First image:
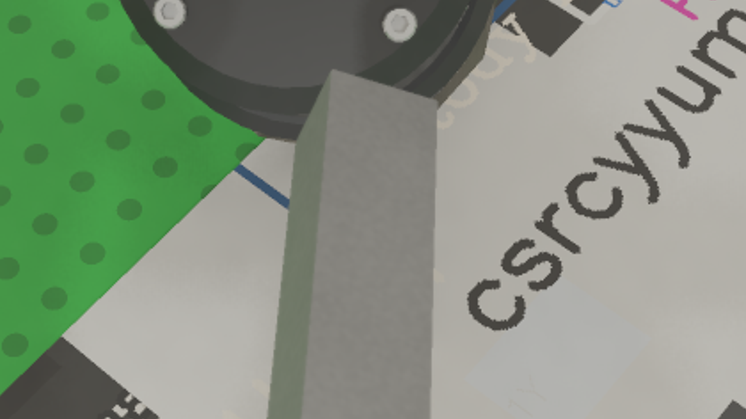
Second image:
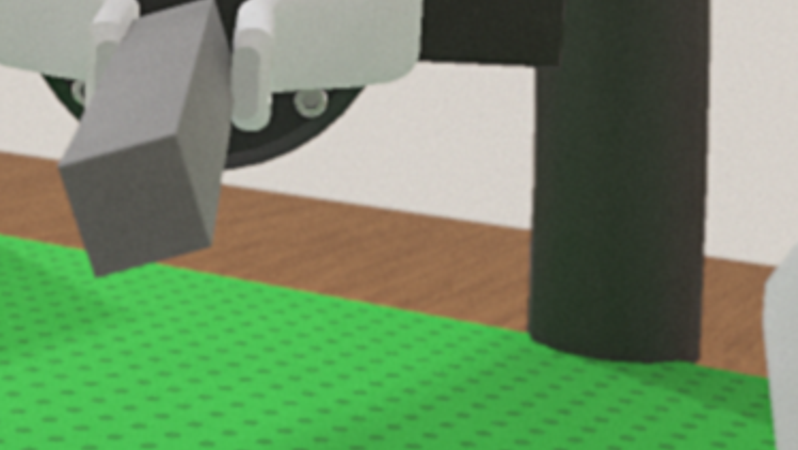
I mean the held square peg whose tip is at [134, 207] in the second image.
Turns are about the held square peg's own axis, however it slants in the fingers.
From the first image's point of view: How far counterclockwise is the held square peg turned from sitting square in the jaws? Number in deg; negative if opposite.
-18.8
